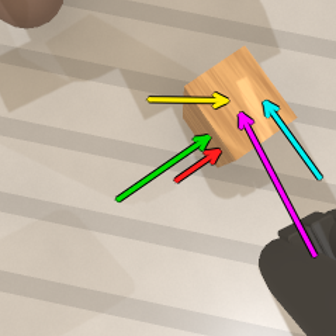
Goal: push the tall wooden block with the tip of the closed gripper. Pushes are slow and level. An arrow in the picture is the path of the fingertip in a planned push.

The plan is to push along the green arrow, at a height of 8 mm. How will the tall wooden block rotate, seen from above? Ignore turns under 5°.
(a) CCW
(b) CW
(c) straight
c
